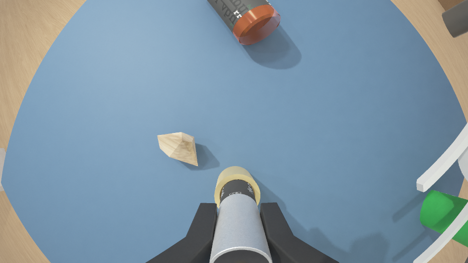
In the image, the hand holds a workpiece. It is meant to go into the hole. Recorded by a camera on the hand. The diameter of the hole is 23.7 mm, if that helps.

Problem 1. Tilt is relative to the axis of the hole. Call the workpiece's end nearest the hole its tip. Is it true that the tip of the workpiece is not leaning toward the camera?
No
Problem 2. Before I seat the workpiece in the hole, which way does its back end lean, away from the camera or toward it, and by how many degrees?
Away from the camera, by 5 degrees.
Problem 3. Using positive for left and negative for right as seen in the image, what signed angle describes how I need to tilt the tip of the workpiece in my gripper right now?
3°
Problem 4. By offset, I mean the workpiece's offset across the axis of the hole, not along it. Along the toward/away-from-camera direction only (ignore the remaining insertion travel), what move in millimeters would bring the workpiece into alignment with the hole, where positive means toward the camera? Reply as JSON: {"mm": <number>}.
{"mm": -1.7}
